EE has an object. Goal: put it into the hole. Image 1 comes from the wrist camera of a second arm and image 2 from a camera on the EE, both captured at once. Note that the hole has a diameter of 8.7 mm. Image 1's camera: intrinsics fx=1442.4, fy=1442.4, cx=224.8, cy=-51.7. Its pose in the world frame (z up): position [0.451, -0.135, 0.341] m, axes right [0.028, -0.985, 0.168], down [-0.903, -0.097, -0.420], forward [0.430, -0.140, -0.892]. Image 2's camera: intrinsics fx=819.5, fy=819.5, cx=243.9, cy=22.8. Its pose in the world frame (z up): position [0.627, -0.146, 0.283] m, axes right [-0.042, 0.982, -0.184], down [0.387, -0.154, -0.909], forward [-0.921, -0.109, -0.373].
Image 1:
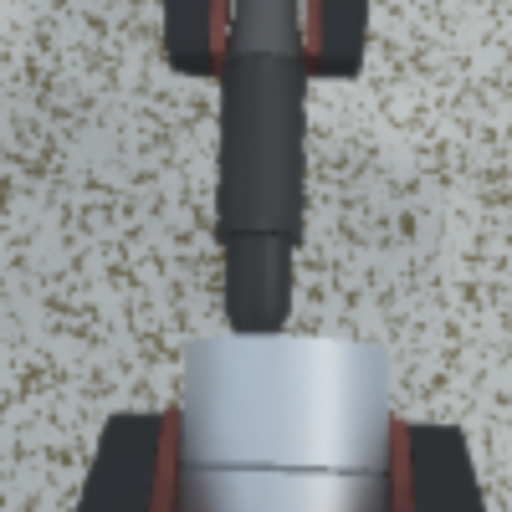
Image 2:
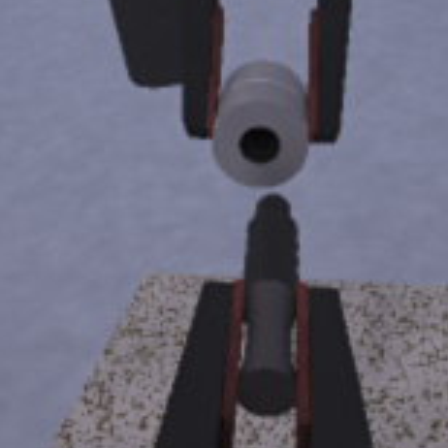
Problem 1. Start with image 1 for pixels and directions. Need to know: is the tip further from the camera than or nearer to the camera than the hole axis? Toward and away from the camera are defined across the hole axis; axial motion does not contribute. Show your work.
Image 1: tip at (256, 336), hole at (286, 347)
Image 2: tip at (273, 202), hole at (259, 145)
Let g be the gap along the axis, d the offset away from image 1's camera, and s the offset to the right in image 1
s ≈ -3.2 mm
In image 1 it looks 1.1 mm out along the axis: 0.99 g - 0.1 d = 1.1
In image 2 it looks 11.7 mm out along the axis: 0.46 g + 0.89 d + 0.05 s = 11.7
Solving: g = 2.3 mm, d = 12.1 mm
Answer: Further
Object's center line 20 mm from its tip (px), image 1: (261, 158)
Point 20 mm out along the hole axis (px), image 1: (291, 153)
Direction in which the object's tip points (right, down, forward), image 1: [-0.04, 0.91, -0.41]
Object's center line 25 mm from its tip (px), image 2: (270, 279)
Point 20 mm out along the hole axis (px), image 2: (256, 194)
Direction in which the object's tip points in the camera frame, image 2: [0.05, -0.37, 0.93]
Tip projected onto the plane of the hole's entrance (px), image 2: (273, 196)
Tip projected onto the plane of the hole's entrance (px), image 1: (255, 358)
